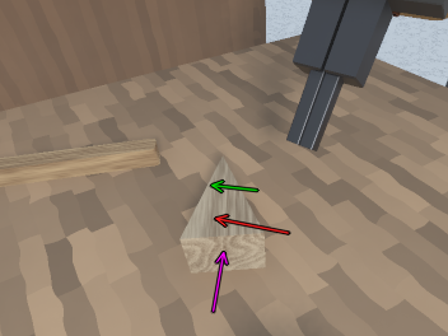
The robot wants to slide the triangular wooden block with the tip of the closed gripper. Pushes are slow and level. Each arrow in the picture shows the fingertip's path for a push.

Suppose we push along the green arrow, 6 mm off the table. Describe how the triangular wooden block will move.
It slides, and turns counterclockwise by about 10° (seen from above).
